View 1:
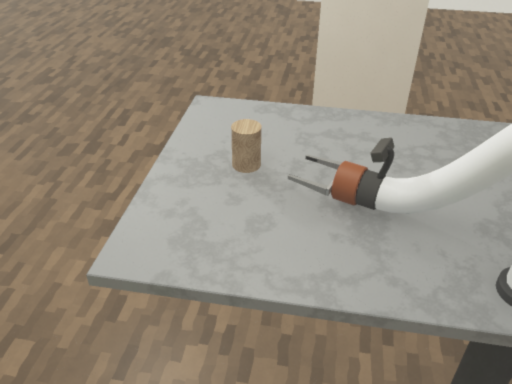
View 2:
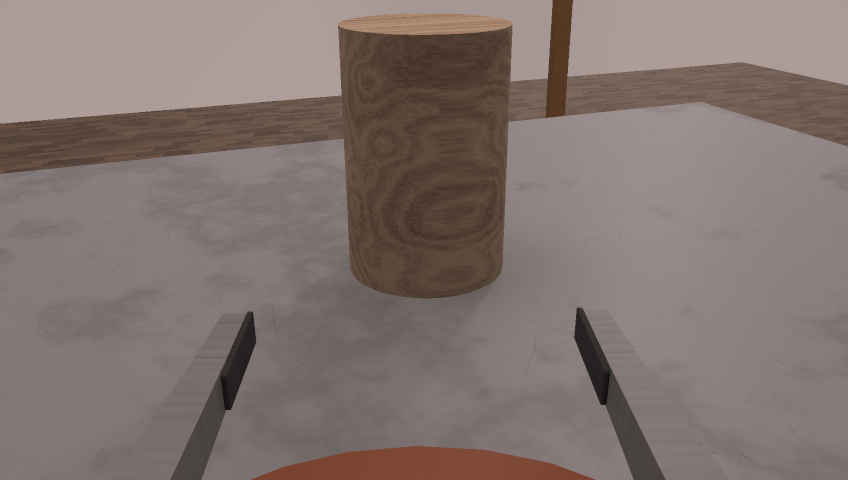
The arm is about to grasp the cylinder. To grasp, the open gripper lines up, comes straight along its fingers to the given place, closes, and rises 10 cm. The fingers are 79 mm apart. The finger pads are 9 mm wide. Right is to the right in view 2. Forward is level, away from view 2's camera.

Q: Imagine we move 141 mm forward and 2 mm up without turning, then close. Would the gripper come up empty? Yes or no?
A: No

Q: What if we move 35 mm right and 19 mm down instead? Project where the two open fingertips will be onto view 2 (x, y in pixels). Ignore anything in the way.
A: (397, 388) and (704, 384)

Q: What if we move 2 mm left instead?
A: (247, 326) and (567, 322)

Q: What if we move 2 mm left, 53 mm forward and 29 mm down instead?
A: (292, 321) and (532, 318)

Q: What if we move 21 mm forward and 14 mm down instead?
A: (275, 334) and (557, 330)

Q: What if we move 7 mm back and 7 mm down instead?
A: (251, 366) and (578, 362)

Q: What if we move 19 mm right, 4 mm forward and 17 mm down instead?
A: (336, 376) and (639, 372)

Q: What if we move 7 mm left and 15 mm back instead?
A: (209, 360) and (556, 355)
